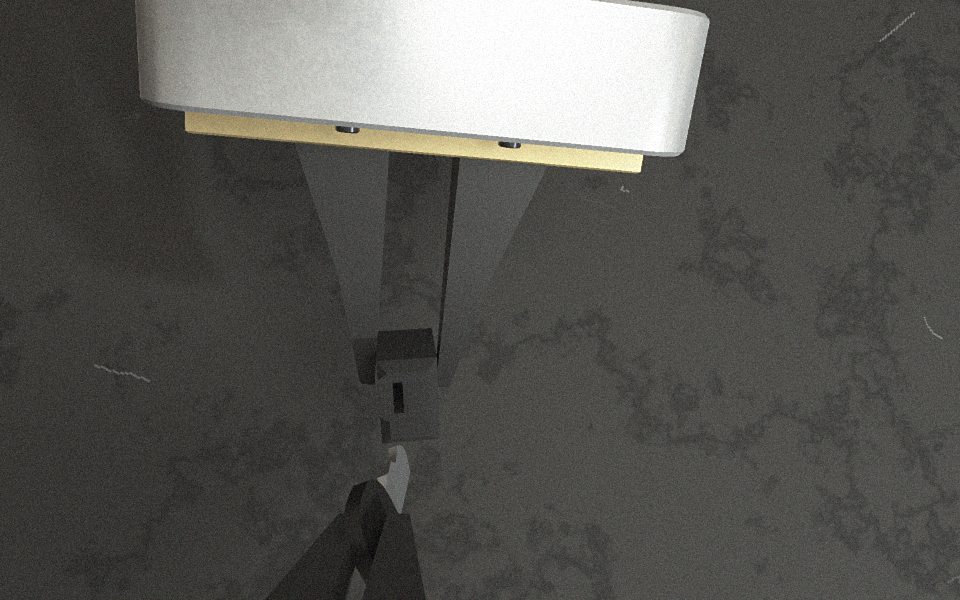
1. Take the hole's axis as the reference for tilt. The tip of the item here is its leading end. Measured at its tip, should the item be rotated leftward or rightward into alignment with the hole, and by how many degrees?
Leftward, 9°

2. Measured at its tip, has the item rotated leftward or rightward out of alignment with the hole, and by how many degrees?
Rightward, 9°

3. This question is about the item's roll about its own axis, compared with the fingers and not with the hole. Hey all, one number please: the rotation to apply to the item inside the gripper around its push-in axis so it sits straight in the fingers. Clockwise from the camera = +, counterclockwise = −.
22°

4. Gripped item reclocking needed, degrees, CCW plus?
-22°

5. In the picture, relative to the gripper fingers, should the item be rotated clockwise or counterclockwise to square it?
It should be rotated clockwise.

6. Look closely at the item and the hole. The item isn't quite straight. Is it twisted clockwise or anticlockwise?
anticlockwise

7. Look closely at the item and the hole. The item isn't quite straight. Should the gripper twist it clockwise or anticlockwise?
clockwise

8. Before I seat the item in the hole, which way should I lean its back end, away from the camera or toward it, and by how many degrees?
Away from the camera, by 3 degrees.

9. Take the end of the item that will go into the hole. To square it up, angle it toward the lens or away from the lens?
Toward the lens

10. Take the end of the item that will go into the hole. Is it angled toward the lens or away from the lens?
Away from the lens

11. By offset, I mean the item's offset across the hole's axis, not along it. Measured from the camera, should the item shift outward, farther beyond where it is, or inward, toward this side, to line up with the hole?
Inward
